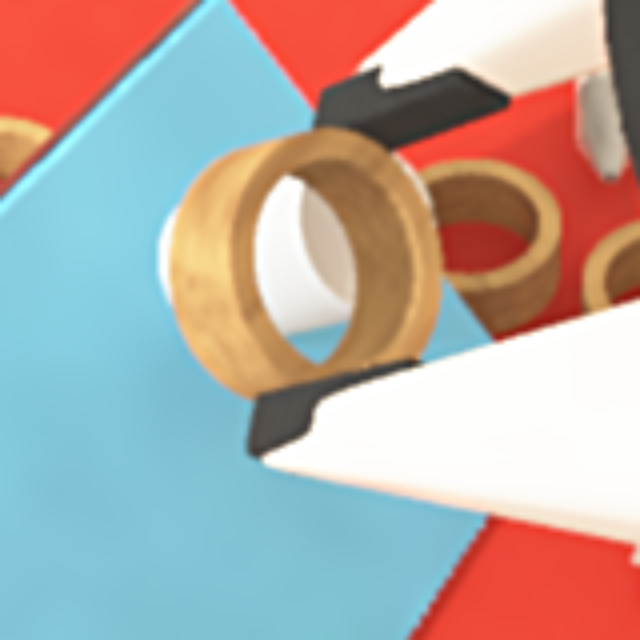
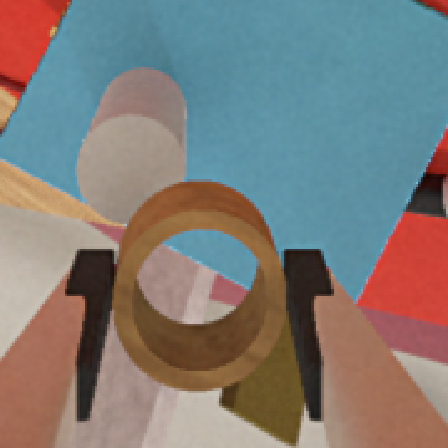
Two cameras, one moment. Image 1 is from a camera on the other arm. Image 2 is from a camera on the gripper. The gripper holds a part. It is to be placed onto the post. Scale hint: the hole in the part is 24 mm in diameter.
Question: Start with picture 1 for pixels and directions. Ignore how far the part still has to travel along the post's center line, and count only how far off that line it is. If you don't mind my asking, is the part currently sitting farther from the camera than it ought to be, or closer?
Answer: closer
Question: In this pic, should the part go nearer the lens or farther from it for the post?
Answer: Farther
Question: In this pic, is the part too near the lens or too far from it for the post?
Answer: Too near
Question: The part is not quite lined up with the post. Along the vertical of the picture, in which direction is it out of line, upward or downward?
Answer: Downward
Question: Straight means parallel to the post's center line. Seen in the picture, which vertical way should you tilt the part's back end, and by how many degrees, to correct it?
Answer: Up, 3°
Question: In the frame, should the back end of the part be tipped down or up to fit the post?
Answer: up
